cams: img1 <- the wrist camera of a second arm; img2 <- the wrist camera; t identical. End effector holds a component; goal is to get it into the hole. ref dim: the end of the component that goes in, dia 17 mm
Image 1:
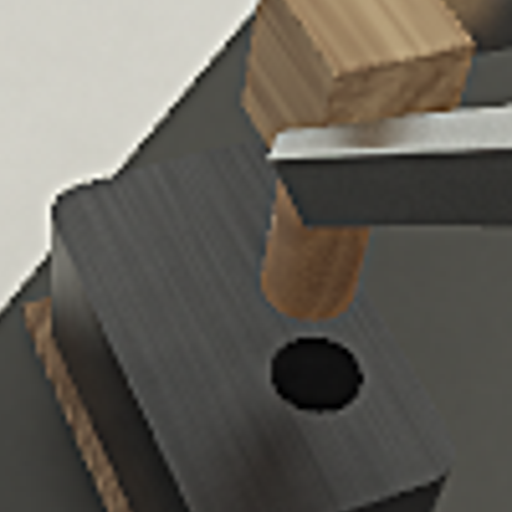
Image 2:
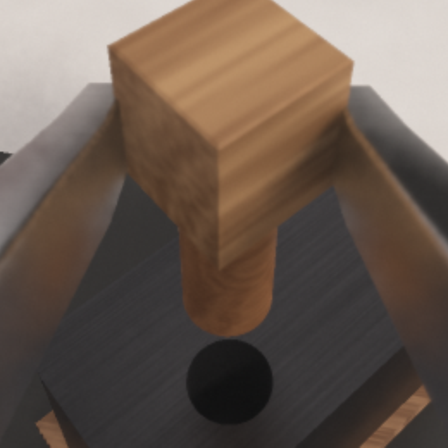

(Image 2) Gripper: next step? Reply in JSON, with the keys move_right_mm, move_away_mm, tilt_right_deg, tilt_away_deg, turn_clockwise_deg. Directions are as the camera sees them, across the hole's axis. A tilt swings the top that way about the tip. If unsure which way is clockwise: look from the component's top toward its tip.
{"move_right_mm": -0.4, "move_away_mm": -5.3, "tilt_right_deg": -2, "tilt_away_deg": 0, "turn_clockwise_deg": 0}
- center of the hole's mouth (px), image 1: (316, 374)
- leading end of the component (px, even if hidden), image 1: (306, 291)
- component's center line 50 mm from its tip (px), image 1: (350, 88)
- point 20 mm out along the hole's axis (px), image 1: (331, 311)
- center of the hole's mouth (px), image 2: (229, 380)
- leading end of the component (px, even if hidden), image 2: (227, 299)
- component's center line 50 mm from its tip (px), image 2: (228, 131)
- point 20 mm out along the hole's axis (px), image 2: (227, 333)
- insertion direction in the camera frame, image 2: [0.03, 0.73, 0.69]
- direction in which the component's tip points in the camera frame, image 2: [0.00, 0.73, 0.69]
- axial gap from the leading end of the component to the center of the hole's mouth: 23.3 mm
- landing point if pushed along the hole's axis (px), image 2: (230, 355)
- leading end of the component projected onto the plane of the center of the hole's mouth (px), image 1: (290, 366)
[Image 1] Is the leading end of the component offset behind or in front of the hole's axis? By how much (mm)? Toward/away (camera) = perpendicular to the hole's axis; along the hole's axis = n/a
behind, 0.5 mm
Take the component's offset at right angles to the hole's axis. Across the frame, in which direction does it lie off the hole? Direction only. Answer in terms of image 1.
left
